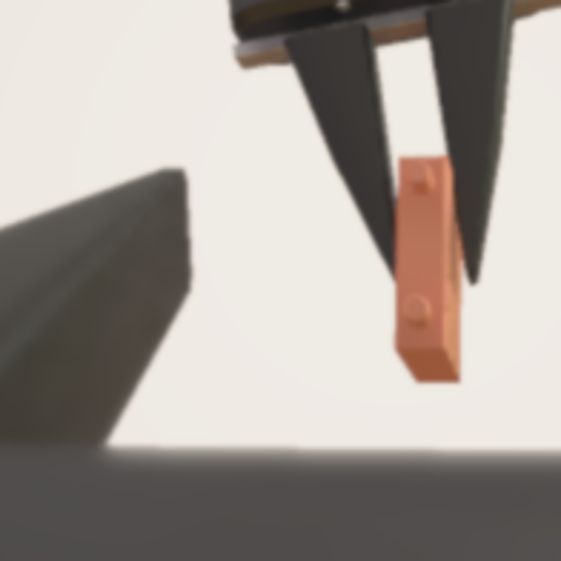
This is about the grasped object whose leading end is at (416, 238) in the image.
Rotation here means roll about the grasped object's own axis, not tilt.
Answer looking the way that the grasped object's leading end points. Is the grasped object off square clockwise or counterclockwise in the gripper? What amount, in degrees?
Counterclockwise, 8.8°
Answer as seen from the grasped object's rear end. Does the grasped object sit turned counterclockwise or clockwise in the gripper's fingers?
Counterclockwise
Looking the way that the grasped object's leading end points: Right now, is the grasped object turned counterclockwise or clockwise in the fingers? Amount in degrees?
Counterclockwise, 8.8°
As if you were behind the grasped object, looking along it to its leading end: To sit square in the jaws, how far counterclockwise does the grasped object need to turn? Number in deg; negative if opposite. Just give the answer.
-8.8
